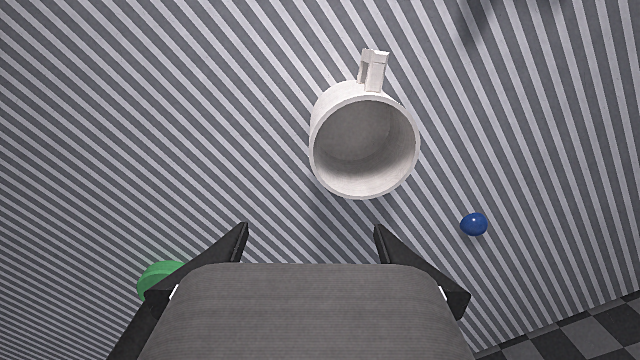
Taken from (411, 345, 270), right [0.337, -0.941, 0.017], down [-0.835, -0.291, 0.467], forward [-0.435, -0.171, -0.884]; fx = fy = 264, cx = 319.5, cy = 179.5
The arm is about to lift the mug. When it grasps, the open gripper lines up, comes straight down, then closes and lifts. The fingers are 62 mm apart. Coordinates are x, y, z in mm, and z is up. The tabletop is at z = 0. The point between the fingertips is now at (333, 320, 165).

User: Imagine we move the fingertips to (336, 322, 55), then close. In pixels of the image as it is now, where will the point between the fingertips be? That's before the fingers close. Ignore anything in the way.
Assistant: (311, 143)

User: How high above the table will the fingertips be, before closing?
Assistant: 55 mm

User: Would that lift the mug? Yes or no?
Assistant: Yes

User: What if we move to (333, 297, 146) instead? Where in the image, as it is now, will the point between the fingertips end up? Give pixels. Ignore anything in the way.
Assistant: (349, 217)

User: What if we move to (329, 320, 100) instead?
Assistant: (311, 174)

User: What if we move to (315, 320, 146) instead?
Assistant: (302, 229)

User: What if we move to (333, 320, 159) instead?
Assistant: (311, 220)
